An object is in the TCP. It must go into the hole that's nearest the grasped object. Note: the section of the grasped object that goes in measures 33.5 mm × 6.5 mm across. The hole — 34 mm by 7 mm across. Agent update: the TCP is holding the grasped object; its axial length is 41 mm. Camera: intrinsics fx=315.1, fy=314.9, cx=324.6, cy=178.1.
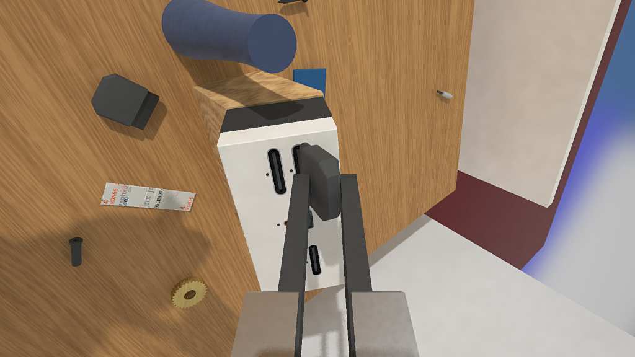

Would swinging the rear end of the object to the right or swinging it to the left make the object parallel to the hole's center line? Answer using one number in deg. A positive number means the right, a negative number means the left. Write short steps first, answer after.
Leading end at (305, 168)
30 mm back along its center line: (325, 186)
If it were straight, that would be at (311, 195)
The difference has a component of 15.3 px to the right
At about 1.85 px/mm, that's 15.3 / 1.85 = 8.3 mm
Its rear end leans asin(8.3 / 30) = 16° that way, so its leading end points to the left
Answer: -16

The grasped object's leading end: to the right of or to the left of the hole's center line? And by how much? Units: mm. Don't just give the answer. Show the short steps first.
Leading end at (305, 168), hole at (301, 169)
Gap along the axis ≈ 5.6 mm
Pushed straight in, it lands at (305, 163)
Its miss has a component of 5.0 px to the right
Scale that way ≈ 1.57 px/mm
Offset = 5.0 / 1.57 = 3.2 mm
Answer: right, 3.2 mm

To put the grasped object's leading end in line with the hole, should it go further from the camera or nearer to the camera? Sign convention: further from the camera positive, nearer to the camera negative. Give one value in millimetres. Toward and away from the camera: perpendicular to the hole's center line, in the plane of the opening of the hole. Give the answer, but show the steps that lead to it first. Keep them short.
Leading end at (305, 168), hole at (301, 169)
Gap along the axis ≈ 5.6 mm
Pushed straight in, it lands at (305, 163)
Its miss has a component of 4.5 px nearer to the camera
Scale that way ≈ 1.36 px/mm
Offset = 4.5 / 1.36 = 3.3 mm
Answer: +3.3

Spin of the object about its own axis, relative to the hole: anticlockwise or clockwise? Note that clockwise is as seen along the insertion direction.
clockwise

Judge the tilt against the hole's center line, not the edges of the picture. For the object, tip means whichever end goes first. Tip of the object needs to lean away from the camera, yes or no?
No

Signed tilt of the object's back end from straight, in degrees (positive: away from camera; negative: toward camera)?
-6°
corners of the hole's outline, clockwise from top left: (291, 146), (303, 144), (309, 189), (299, 191)
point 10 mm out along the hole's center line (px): (302, 177)
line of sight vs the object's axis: 29 deg
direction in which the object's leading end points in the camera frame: [-0.40, -0.37, 0.84]
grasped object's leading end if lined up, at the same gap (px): (301, 173)
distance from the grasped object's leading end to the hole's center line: 4.6 mm
